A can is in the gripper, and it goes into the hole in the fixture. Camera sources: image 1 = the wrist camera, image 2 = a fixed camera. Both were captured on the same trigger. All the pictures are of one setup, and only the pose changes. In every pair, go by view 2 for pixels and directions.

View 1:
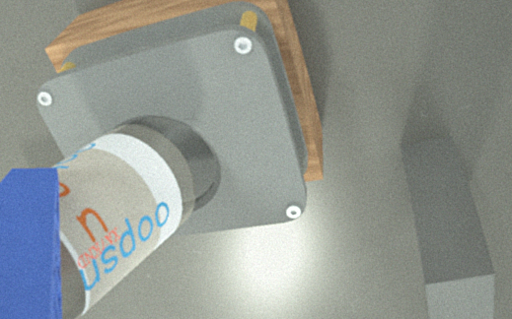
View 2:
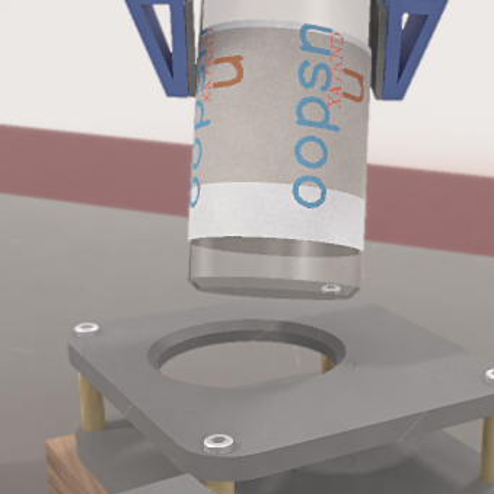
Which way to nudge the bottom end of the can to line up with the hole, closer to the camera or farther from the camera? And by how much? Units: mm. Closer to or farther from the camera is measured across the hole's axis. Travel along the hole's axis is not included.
1 mm closer
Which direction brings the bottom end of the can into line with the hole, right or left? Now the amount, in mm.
6 mm left
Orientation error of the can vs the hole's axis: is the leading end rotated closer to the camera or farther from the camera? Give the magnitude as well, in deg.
21.1 deg closer
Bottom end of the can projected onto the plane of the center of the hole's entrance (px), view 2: [275, 348]

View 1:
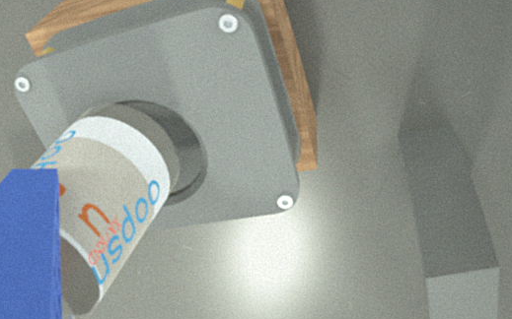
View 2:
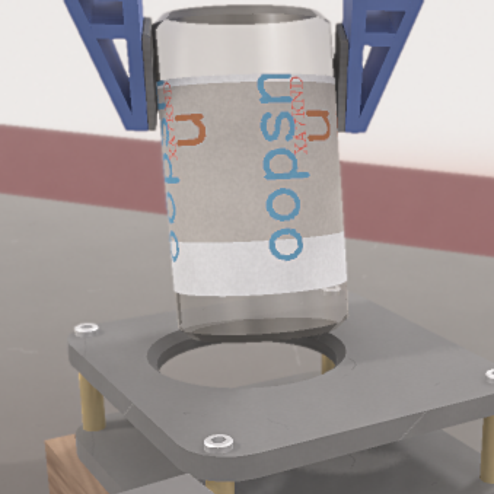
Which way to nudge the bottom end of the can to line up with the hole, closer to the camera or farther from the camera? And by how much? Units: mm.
5 mm closer
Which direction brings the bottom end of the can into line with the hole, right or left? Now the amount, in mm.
4 mm left
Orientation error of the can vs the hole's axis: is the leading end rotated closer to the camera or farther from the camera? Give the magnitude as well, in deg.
10.5 deg closer
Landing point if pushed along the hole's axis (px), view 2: [265, 343]
